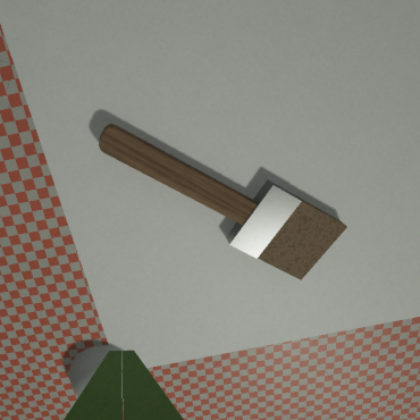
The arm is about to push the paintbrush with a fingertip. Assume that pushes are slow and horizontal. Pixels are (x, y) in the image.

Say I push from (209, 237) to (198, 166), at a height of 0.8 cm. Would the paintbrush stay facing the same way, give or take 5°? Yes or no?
No
